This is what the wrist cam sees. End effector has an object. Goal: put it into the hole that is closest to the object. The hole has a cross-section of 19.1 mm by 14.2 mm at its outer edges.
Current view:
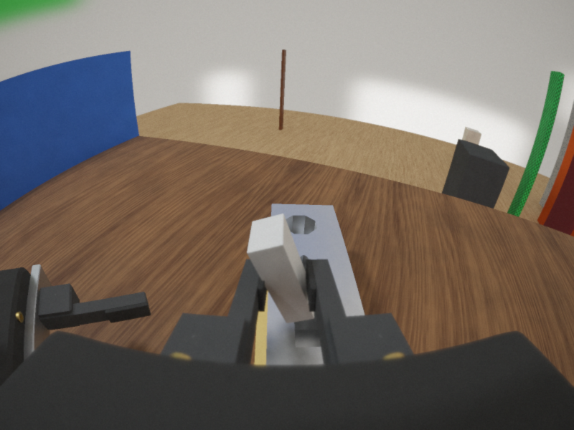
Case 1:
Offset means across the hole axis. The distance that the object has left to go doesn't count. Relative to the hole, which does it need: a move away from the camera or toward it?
toward
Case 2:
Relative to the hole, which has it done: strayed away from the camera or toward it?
away
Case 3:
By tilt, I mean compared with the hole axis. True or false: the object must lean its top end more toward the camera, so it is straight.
False
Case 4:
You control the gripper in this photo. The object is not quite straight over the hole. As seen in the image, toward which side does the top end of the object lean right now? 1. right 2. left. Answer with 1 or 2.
2
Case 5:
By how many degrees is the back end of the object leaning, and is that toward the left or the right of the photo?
19.2°, toward the left.
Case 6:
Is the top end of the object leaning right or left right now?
Left
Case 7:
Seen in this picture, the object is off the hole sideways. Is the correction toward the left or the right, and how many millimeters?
Toward the right, 6 mm
